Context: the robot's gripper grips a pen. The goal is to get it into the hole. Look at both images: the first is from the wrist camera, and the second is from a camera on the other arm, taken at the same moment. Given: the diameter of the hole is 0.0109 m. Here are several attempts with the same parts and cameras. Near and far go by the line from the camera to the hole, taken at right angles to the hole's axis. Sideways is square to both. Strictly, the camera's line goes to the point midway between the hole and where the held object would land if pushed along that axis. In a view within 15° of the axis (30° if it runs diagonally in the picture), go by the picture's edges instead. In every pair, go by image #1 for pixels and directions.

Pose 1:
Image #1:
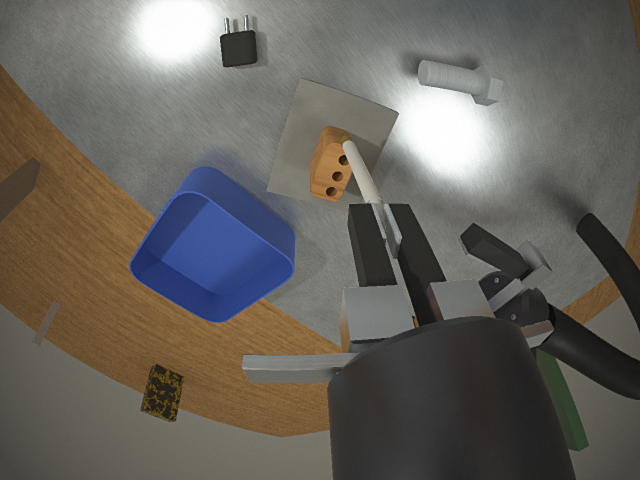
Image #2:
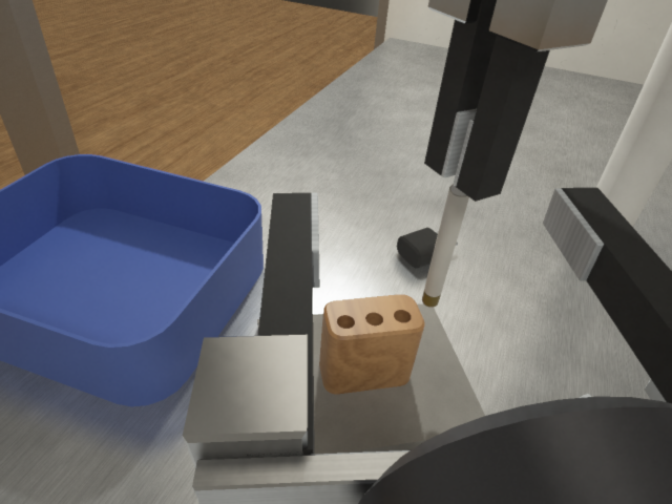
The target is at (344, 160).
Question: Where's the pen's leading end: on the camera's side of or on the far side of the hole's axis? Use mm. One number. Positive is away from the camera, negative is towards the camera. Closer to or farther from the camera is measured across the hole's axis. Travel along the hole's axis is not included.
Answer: -19.7

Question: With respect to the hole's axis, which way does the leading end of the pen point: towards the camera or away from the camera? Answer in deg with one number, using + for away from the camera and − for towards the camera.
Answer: -8
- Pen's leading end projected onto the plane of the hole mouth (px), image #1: (345, 139)
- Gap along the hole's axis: 3.4 mm

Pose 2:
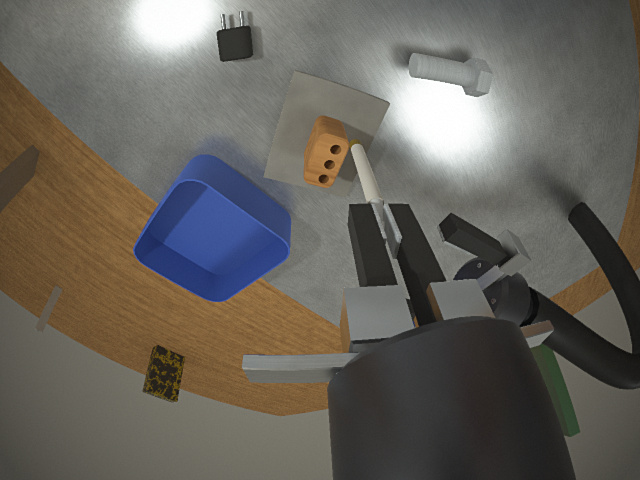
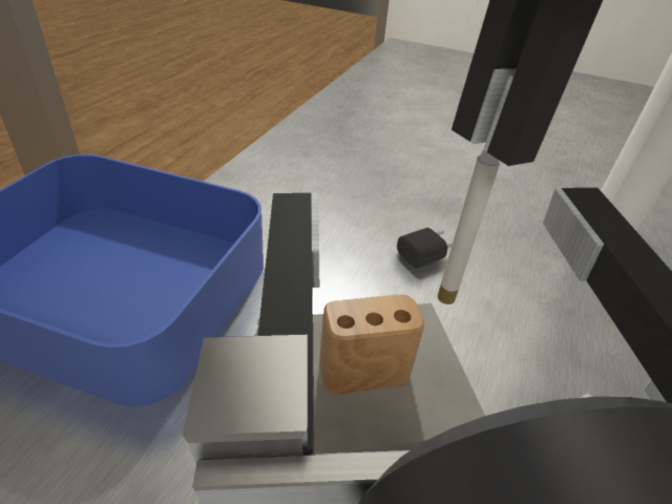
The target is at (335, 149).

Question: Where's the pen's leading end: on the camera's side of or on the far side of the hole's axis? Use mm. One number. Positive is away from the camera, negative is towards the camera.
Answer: -11.2

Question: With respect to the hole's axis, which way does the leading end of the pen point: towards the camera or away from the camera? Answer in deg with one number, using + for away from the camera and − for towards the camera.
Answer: 0
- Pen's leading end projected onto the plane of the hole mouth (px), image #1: (351, 134)
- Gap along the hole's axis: 21.0 mm

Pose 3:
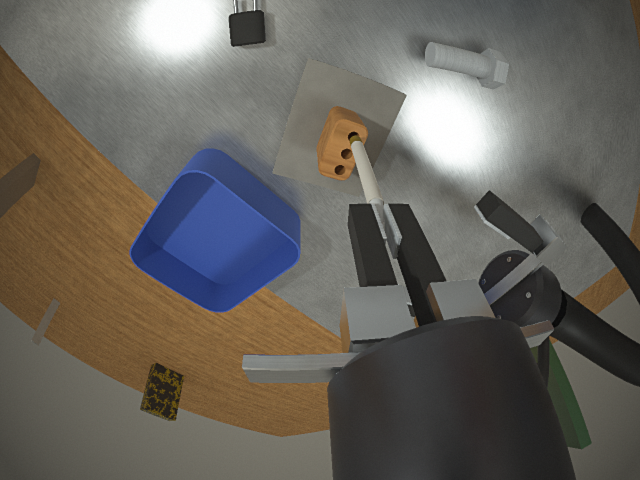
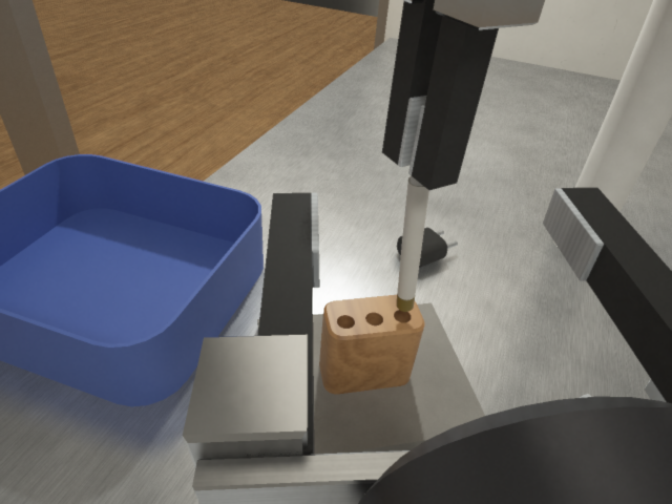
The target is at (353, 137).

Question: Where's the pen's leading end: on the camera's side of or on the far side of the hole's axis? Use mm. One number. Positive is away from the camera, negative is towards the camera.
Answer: 0.0

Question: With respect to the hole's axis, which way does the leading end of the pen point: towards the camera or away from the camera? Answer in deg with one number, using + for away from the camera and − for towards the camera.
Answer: -6
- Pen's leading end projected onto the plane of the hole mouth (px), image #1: (353, 137)
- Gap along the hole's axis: 8.9 mm
